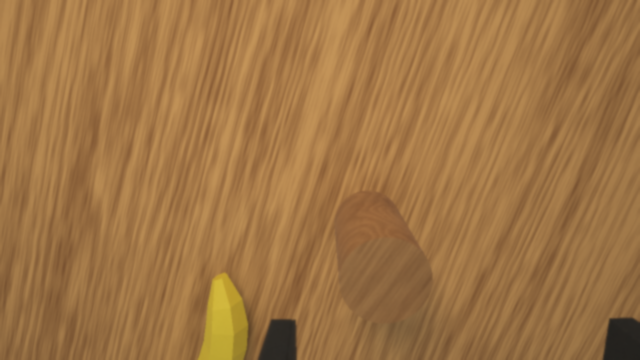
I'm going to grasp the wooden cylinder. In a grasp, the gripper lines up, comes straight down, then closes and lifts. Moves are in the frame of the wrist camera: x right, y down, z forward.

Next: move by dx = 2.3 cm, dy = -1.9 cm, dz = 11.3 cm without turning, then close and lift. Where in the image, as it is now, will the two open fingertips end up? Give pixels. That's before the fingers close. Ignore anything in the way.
[353, 231] and [503, 230]

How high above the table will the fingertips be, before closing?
5.9 cm

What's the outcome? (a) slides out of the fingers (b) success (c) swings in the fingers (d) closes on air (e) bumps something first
e

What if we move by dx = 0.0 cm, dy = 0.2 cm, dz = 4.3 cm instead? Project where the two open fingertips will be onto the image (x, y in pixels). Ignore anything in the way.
[303, 314] and [521, 314]

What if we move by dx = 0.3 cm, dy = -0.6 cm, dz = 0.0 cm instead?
[309, 337] and [614, 336]
